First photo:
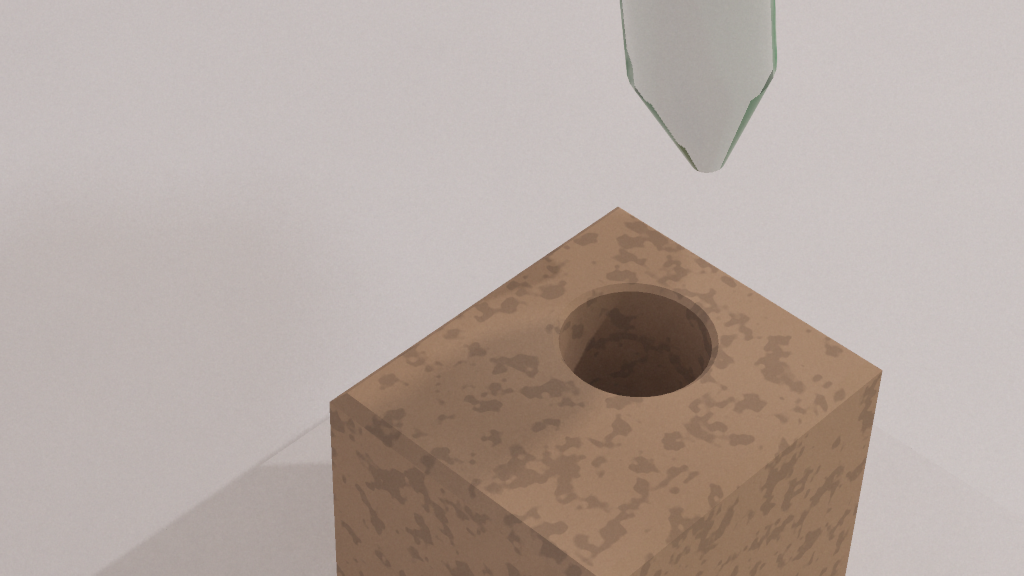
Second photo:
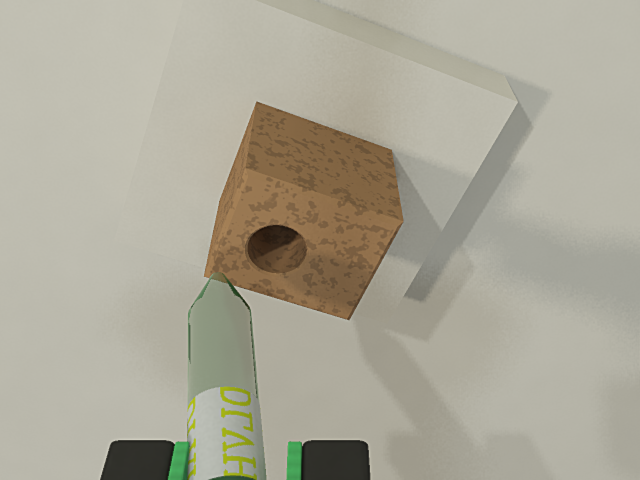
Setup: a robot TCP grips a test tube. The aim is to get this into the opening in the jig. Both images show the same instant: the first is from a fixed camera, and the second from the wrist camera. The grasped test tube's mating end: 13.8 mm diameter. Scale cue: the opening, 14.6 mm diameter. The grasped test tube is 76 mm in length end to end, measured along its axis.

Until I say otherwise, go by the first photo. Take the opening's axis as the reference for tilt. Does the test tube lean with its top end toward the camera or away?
toward
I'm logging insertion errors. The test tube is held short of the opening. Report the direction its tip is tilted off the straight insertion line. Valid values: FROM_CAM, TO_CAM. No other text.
FROM_CAM
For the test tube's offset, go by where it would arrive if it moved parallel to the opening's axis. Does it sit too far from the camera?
Yes.
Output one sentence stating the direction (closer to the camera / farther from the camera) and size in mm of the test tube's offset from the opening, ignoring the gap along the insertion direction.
The test tube is 11.9 mm farther from the camera.
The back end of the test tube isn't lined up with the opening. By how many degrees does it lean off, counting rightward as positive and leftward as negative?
-7°
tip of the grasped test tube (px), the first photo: (707, 160)
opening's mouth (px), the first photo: (635, 338)
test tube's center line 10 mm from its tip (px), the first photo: (702, 82)
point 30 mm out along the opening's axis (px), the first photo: (655, 86)
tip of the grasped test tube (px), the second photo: (218, 277)
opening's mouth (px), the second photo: (276, 251)
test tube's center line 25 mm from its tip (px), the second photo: (221, 360)
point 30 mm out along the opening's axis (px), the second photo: (270, 333)
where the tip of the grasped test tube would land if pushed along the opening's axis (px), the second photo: (223, 245)
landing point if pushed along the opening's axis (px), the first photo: (697, 261)
